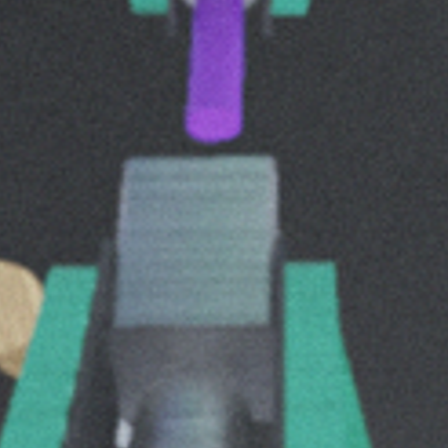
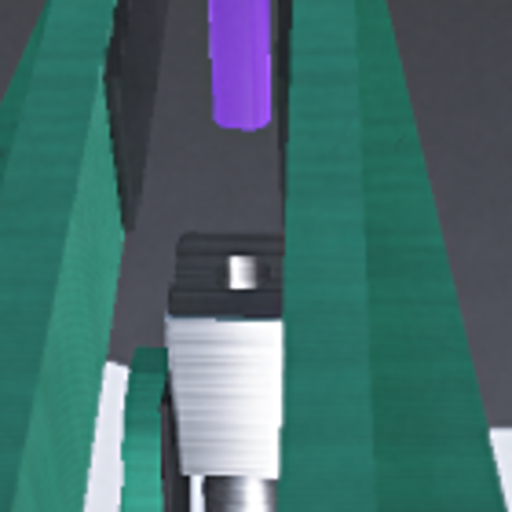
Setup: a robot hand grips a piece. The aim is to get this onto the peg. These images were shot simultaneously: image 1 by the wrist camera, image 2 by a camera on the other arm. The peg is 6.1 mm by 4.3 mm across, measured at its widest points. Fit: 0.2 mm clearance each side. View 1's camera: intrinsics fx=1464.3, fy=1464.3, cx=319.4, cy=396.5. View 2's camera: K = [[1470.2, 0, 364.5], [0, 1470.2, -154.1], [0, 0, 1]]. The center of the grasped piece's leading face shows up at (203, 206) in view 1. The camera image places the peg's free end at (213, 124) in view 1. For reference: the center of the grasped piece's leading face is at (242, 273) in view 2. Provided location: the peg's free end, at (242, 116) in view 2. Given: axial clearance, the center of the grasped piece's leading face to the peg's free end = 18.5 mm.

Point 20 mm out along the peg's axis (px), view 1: (208, 242)
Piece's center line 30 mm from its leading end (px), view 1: (193, 424)
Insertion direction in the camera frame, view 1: [-0.02, -0.75, 0.66]
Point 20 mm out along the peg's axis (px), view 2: (248, 259)
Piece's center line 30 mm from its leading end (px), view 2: (250, 463)
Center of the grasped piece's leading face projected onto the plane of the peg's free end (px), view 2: (236, 138)
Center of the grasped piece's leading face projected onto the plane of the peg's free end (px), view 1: (209, 98)

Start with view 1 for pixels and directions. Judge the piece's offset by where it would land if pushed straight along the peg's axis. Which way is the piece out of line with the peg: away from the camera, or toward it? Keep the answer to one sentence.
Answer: It is out of line toward the camera.

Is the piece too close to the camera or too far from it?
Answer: Too close

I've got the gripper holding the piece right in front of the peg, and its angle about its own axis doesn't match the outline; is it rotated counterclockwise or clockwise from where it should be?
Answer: It's rotated 3° clockwise from where it should be.

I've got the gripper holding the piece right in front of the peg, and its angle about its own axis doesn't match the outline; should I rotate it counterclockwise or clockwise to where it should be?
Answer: Rotate it 3° counterclockwise.

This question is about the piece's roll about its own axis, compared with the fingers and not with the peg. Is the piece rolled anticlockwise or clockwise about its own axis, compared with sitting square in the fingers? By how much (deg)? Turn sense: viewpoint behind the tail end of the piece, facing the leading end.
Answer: 0°

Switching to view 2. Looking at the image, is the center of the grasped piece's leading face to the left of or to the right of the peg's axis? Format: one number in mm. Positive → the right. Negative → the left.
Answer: -1

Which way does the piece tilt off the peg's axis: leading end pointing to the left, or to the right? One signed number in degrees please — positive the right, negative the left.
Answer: 0
